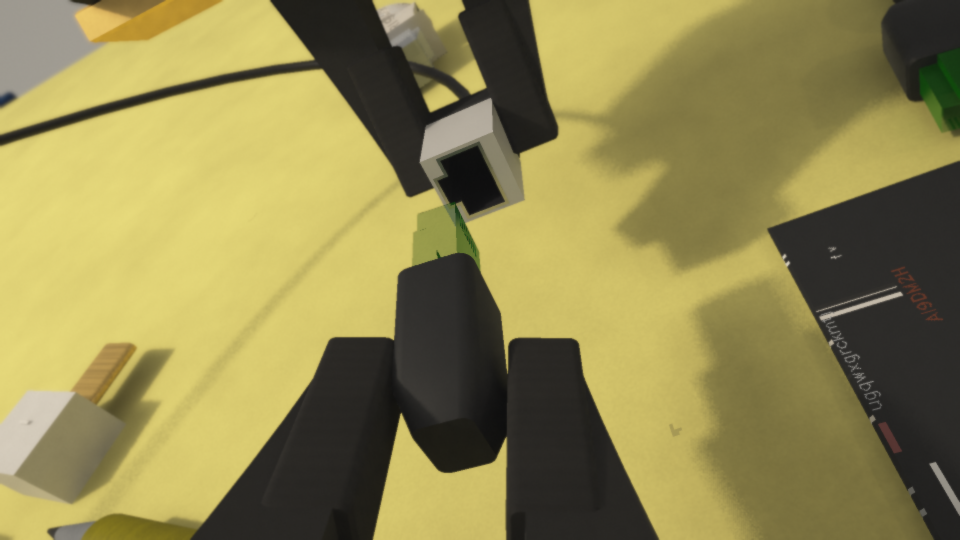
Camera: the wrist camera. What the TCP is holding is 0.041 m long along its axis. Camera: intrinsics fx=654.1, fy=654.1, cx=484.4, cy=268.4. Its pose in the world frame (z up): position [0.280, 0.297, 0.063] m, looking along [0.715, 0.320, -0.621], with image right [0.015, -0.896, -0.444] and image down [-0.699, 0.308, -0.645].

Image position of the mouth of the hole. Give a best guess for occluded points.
(473, 181)
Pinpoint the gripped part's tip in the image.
(449, 232)
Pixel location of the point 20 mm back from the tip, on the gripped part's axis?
(451, 319)
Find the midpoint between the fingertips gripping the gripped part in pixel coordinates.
(454, 372)
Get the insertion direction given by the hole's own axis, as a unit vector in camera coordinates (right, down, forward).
[0.00, -0.58, 0.81]
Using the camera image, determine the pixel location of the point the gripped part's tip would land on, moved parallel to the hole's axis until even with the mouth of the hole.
(451, 199)
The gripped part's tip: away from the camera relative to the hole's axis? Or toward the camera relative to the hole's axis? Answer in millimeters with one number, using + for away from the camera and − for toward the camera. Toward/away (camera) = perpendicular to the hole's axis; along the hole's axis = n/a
3.8
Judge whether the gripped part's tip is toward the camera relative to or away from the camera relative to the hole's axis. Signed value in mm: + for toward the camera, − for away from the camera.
-3.8
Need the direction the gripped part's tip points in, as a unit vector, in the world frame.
[1.00, 0.08, 0.01]
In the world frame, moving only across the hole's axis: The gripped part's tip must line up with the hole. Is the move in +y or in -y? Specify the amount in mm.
-y, 5.2 mm
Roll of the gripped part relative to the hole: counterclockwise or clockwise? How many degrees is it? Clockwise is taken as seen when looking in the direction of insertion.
Clockwise, 4 deg
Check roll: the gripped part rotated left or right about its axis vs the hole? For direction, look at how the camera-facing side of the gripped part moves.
Right
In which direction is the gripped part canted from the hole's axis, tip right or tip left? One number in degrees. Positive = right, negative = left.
-4
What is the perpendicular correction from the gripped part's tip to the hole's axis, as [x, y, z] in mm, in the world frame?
[0.6, -5.2, 1.4]
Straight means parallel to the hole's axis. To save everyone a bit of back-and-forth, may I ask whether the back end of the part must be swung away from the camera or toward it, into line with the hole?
Toward
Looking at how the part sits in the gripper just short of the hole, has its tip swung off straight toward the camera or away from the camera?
Its tip has swung 7° toward the camera.
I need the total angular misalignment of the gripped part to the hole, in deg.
8 deg
